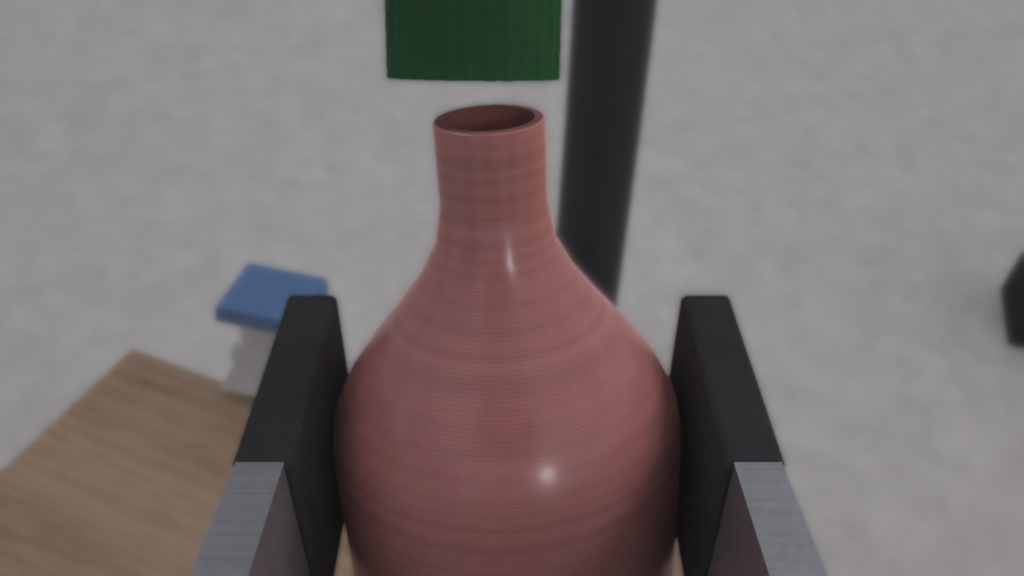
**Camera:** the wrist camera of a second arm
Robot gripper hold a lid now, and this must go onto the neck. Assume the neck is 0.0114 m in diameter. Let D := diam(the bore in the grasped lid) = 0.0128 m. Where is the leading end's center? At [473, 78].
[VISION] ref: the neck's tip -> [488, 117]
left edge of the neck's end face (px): [432, 121]
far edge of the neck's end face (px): [487, 103]
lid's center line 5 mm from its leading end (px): [473, 27]
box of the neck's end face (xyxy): [432, 103, 544, 134]
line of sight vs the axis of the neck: 75 deg
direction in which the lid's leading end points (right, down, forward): [-0.01, 0.96, 0.27]
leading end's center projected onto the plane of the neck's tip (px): [475, 110]
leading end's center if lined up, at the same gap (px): [486, 85]

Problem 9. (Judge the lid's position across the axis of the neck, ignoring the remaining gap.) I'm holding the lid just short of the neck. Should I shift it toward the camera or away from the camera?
I should shift it toward the camera.

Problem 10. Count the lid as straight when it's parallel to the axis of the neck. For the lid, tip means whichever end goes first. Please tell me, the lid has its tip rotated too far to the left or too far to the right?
Too far to the left.

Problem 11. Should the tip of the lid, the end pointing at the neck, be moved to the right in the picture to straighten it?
Yes

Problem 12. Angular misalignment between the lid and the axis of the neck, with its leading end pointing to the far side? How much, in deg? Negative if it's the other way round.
-11

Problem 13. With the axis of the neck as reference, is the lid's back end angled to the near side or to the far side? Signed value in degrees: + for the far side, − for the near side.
11

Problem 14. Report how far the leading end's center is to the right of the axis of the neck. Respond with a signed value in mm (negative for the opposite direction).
-1
